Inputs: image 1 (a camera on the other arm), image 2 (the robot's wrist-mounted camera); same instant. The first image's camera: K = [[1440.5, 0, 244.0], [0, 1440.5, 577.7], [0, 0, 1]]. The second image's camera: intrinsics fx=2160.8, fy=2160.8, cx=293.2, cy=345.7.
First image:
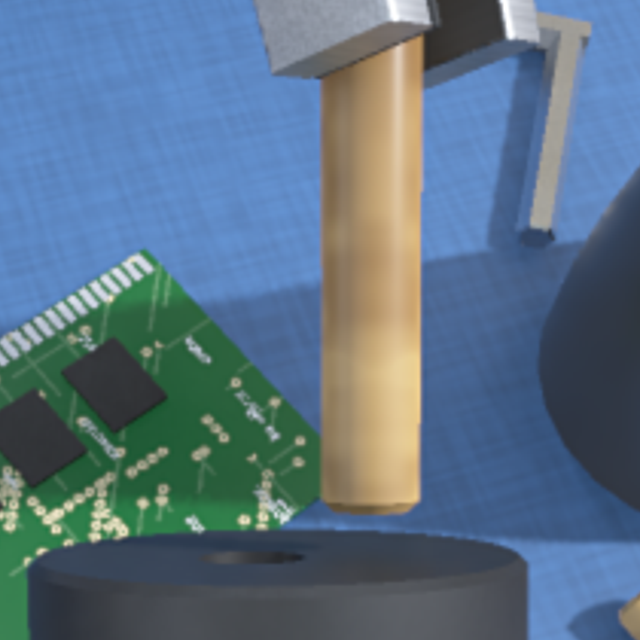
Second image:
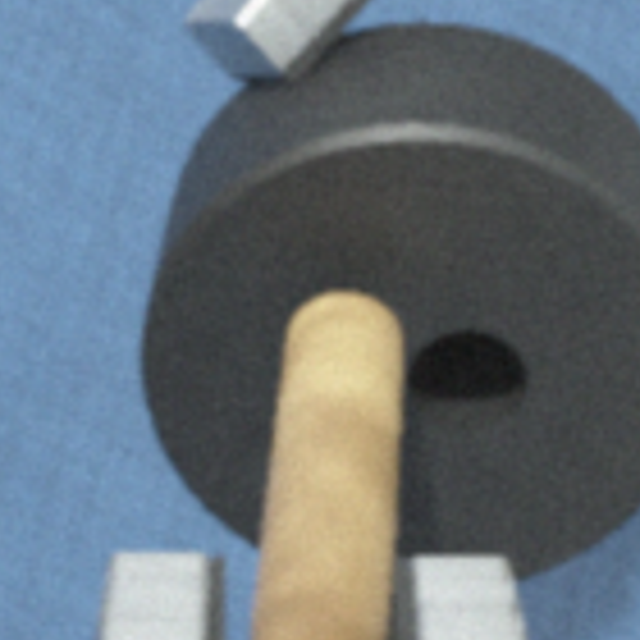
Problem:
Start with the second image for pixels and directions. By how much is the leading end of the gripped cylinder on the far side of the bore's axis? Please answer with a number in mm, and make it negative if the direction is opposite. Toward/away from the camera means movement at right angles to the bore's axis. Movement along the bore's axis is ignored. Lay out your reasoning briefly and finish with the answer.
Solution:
The second image: tip at (345, 336), bore at (467, 381)
The first image: tip at (370, 511), bore at (251, 557)
Let g be the gap along the axis, d the offset away from the second image's camera, and s the offset to the right in the second image
s ≈ -8.6 mm
In the second image it looks -3.1 mm out along the axis: 0.55 g + 0.84 d + 0.04 s = -3.1
In the first image it looks 3.6 mm out along the axis: 0.99 g + 0.07 d - 0.09 s = 3.6
Solving: g = 3.2 mm, d = -5.4 mm
Answer: -5.4
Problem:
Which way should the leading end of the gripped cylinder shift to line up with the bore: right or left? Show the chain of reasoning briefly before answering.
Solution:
Tip at (345, 336), bore at (467, 381)
Gap along the axis ≈ 3.2 mm
Pushed straight in, it lands at (347, 311)
Its miss has a component of 122.8 px left
Scale that way ≈ 14.35 px/mm
Offset = 122.8 / 14.35 = 8.6 mm
Answer: right
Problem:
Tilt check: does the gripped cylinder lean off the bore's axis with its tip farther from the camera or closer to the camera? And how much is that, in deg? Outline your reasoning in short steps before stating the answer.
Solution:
Tip at (345, 336)
30 mm back along its center line: (321, 618)
If it were straight, that would be at (321, 618)
The difference has a component of 0.0 px closer to the camera
At about 13.84 px/mm, that's 0.0 / 13.84 = 0.0 mm
Its back end leans asin(0.0 / 30) = 0° that way
Answer: 0 degrees
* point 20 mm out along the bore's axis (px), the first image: (249, 296)
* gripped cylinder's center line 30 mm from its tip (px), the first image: (370, 123)
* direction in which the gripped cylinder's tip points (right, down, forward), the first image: [0.01, 0.99, 0.13]
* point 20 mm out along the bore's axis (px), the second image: (468, 555)
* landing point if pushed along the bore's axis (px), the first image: (370, 551)
